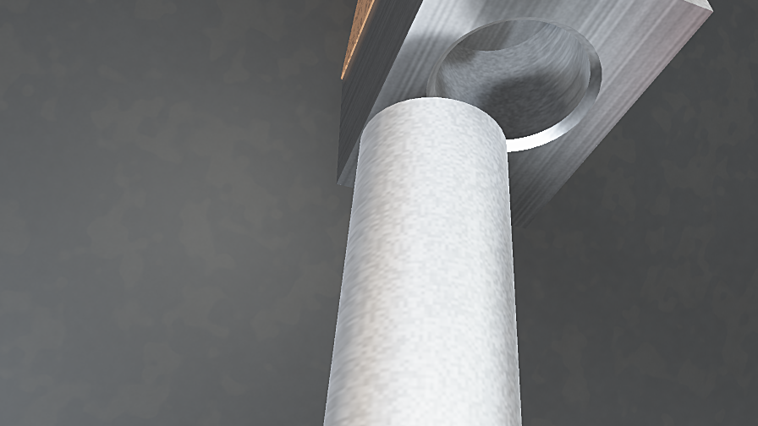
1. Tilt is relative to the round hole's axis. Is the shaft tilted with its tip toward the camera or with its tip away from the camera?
It's tilted 2° with its tip toward the camera.

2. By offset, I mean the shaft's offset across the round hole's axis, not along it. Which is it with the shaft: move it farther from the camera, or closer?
Move it closer to the camera, 5 mm.

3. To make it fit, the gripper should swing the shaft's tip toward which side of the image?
Left

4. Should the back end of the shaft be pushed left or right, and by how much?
Right, 5°

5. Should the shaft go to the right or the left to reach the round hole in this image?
The right

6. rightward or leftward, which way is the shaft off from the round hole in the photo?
leftward

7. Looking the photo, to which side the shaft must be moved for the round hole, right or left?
Right
